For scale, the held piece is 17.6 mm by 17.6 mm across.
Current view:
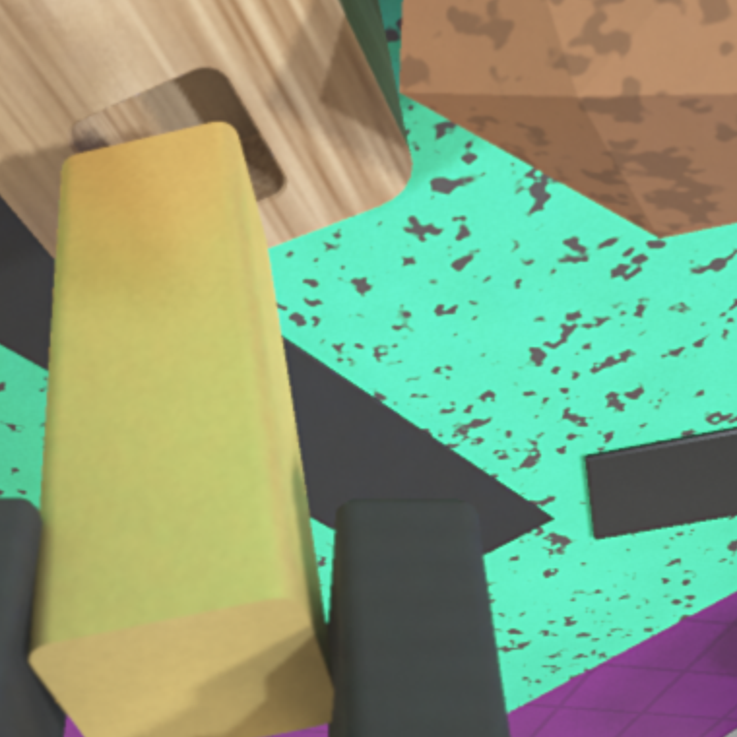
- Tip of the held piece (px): (168,208)
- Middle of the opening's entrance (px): (179,161)
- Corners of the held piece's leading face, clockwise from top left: (55,159), (233,117), (270,253), (110,289)
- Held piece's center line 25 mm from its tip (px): (178,389)
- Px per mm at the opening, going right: 9.2
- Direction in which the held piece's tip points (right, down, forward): [-0.10, -0.68, 0.72]
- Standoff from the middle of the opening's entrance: 10.0 mm
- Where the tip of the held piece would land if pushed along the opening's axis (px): (171,149)
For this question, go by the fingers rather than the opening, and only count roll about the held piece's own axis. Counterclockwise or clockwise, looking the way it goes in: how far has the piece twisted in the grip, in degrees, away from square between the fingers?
counterclockwise, 12 degrees
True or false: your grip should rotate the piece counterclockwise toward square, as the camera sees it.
False
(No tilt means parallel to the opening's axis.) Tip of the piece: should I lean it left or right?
Right.
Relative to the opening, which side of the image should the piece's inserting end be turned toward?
Right
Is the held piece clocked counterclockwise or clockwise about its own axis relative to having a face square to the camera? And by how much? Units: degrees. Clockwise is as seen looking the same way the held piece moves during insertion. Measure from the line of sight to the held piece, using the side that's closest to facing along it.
13 degrees counterclockwise
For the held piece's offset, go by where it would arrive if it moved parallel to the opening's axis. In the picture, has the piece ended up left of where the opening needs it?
Yes
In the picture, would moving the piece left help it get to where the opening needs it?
No
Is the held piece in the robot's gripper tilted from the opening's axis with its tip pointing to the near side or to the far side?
Far side
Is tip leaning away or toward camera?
away
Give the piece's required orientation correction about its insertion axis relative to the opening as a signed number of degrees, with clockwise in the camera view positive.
-14°
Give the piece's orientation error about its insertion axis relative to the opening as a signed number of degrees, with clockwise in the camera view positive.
14°
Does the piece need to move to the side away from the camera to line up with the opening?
Yes
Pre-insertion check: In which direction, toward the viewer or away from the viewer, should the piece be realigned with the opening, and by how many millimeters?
Away from the viewer, 1.5 mm
